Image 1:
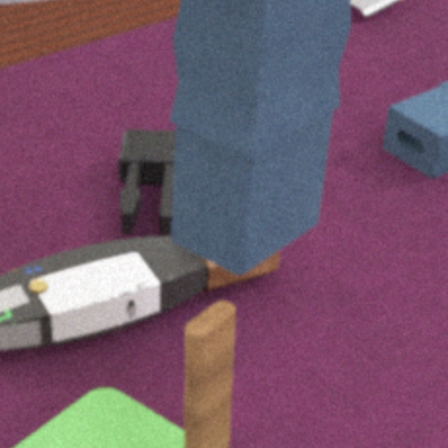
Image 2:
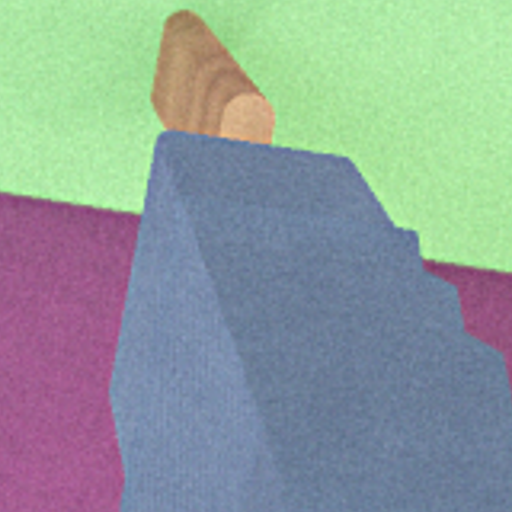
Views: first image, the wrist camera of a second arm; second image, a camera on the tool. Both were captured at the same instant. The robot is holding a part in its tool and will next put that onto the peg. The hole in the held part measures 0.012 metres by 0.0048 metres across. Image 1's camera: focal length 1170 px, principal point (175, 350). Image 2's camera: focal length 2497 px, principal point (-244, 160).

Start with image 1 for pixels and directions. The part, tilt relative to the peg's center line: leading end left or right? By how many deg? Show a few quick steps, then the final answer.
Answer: Leading end at (245, 232)
30 mm back along its center line: (259, 71)
If it were straight, that would be at (254, 74)
The difference has a component of 5.8 px right
At about 6.39 px/mm, that's 5.8 / 6.39 = 0.9 mm
Its rear end leans asin(0.9 / 30) = 2° that way, so its leading end points left
Final answer: Left, 2 degrees
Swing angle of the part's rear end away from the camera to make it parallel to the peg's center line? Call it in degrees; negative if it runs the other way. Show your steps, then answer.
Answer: If it were straight, the part would be seen about 55° from end-on
It's seen about 57° from end-on
Its rear end leans 57 - 55 = 2° farther from the camera, so its leading end points closer to the camera
Final answer: -2
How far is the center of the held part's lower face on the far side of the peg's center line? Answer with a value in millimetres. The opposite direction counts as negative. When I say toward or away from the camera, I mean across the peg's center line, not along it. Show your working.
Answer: Image 1: leading end at (245, 232), peg at (210, 318)
Image 2: leading end at (230, 281), peg at (240, 160)
Let g be the gap along the axis, d the offset away from image 1's camera, and s the offset to the right in image 1
s ≈ 5.4 mm
In image 1 it looks 15.1 mm out along the axis: 0.77 g + 0.63 d - 0.01 s = 15.1
In image 2 it looks 7.6 mm out along the axis: 0.23 g + 0.97 d - 0.08 s = 7.6
Solving: g = 16.0 mm, d = 4.5 mm
Final answer: 4.5
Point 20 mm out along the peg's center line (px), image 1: (213, 226)
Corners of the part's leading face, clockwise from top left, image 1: (168, 241), (250, 190), (320, 223), (240, 278)
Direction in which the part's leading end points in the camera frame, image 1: [-0.04, 0.78, 0.63]
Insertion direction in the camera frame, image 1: [-0.01, 0.76, 0.65]
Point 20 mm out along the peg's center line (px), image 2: (273, 211)
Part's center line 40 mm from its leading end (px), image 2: (299, 459)
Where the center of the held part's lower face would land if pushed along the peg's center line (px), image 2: (207, 237)
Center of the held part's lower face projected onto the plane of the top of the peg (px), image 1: (241, 303)
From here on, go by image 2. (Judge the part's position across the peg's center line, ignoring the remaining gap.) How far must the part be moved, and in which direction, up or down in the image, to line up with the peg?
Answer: 6.6 mm up
